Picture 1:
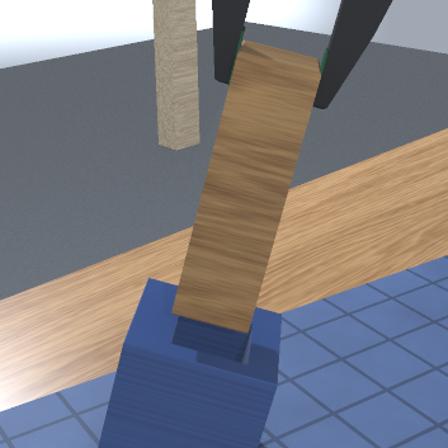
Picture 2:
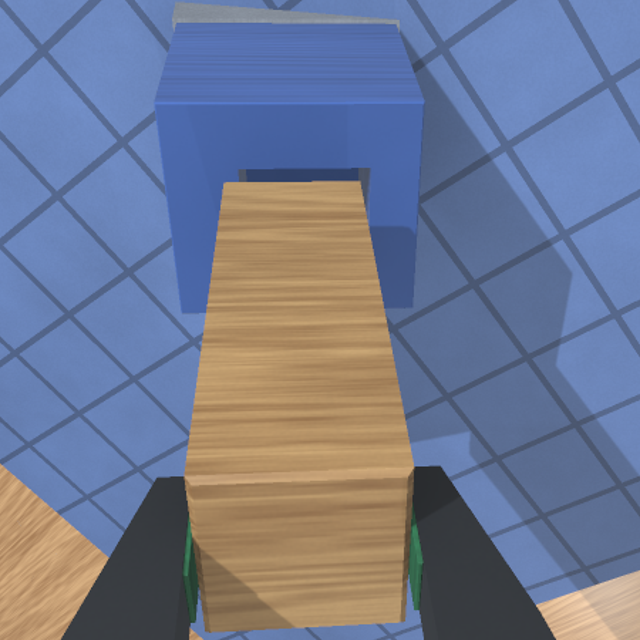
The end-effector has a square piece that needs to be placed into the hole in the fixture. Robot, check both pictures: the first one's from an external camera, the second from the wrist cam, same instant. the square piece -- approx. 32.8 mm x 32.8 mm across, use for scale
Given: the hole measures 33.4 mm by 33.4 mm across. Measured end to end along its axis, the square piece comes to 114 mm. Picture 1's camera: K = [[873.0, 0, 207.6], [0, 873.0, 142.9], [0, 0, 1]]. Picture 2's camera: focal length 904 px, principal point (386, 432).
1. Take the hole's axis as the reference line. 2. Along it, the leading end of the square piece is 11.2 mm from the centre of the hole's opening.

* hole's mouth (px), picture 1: (213, 333)
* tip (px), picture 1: (212, 307)
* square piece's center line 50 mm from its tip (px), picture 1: (241, 201)
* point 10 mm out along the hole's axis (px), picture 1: (219, 313)
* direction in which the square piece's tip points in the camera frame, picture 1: [-0.23, 0.93, 0.28]
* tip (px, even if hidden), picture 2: (294, 243)
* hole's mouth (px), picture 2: (306, 229)
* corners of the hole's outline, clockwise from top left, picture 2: (238, 169), (370, 167), (368, 283), (246, 285)
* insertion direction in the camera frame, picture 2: [-0.10, -0.63, 0.77]
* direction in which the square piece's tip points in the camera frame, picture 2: [-0.09, -0.59, 0.80]
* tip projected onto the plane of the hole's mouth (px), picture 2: (293, 222)
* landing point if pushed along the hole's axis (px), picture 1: (206, 329)

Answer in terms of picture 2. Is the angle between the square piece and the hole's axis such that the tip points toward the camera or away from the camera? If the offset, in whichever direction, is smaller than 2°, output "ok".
away

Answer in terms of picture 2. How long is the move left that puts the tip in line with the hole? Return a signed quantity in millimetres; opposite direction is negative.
-3.2

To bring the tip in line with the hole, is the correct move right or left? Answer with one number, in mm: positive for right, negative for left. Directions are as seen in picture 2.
3.2

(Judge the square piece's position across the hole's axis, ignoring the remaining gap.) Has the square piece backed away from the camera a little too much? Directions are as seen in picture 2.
No

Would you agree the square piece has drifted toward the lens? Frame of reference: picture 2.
Yes

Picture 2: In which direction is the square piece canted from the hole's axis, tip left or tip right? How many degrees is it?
0°

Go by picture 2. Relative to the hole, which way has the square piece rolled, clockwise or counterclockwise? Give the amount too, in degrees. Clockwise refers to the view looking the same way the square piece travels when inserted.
0°
